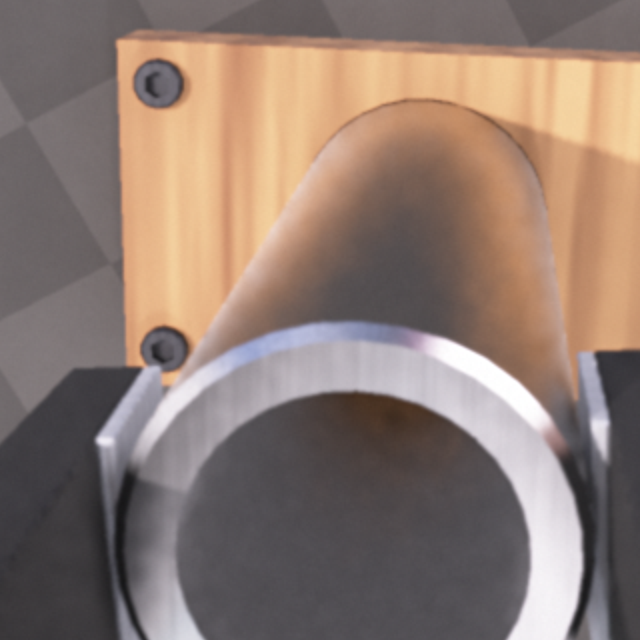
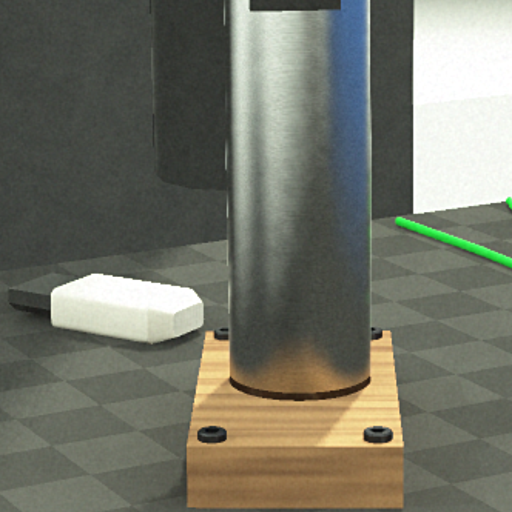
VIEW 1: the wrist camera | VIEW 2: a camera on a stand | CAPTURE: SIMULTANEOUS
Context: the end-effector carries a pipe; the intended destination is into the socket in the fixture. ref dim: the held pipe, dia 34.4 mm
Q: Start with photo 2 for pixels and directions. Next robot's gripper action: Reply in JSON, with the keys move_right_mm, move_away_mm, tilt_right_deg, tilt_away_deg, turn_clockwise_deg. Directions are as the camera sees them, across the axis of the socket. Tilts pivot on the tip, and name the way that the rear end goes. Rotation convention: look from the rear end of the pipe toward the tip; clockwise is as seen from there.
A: {"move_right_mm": -0.1, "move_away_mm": 0.0, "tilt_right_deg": 0, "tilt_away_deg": 0, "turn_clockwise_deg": 0}
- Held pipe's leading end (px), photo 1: (422, 226)
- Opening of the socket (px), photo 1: (423, 224)
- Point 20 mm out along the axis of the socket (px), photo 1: (417, 256)
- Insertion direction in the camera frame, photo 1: [-0.02, -0.31, 0.95]
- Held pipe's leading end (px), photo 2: (300, 371)
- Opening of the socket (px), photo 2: (299, 378)
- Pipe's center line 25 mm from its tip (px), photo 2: (299, 272)
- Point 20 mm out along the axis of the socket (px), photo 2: (299, 299)
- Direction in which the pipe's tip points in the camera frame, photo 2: [0.02, 0.98, 0.22]
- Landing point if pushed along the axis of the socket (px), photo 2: (300, 378)
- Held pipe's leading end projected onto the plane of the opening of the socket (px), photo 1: (423, 223)

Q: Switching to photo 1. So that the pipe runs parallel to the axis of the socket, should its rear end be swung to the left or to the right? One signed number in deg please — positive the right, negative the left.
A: 0.4
